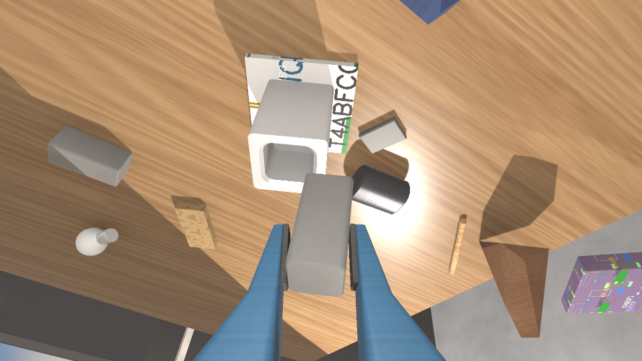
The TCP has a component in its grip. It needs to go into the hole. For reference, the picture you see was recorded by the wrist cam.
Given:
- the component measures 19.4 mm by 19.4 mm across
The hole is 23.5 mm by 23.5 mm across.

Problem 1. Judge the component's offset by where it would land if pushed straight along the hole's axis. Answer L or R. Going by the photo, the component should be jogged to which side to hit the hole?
L

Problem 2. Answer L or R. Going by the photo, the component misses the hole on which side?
R

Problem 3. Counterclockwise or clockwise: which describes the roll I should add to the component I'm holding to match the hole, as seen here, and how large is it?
Clockwise, 3°.

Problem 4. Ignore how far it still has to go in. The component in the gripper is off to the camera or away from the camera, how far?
To the camera, 9.3 mm.

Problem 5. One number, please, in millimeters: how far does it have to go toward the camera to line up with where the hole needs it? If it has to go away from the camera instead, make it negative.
-9.3 mm

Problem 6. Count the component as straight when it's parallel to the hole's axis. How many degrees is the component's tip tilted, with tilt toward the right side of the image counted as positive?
2°

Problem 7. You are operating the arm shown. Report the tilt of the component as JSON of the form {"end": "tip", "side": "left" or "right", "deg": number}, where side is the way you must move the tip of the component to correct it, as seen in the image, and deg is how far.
{"end": "tip", "side": "left", "deg": 2}

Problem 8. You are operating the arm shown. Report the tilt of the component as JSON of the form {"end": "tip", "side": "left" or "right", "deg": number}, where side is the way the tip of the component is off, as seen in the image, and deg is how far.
{"end": "tip", "side": "right", "deg": 2}
